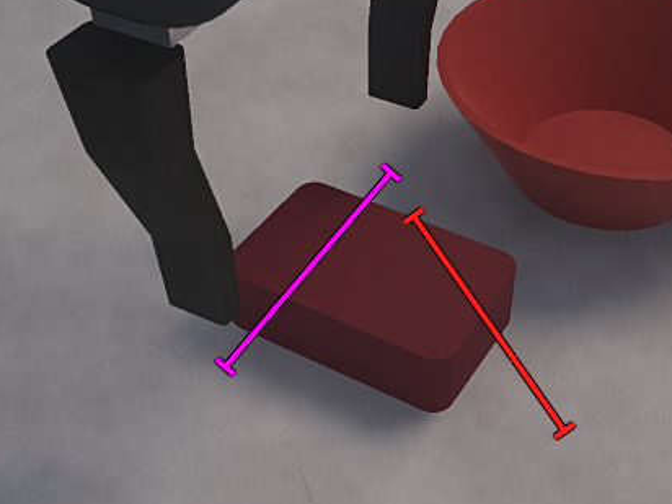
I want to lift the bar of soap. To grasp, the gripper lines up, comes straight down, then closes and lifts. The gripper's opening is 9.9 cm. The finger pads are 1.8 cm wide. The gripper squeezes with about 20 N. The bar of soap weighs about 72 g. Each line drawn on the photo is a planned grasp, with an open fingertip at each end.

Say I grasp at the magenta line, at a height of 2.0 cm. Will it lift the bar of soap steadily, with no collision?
Yes.
